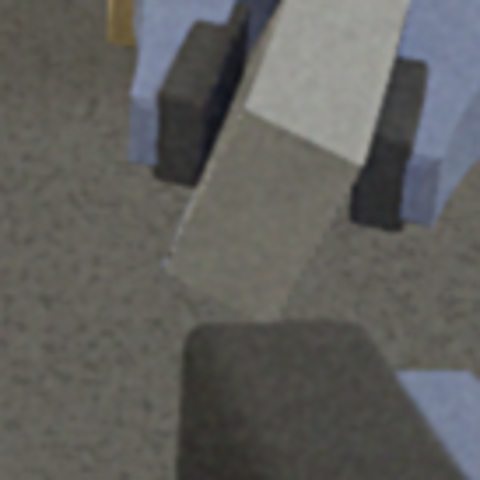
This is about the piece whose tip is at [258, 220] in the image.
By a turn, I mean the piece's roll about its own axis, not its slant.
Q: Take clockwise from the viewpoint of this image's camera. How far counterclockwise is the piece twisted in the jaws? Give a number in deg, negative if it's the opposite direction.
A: -18.4
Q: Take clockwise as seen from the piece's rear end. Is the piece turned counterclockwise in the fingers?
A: Yes
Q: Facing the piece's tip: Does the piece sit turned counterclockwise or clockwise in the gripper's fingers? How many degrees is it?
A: Clockwise, 18.4 degrees
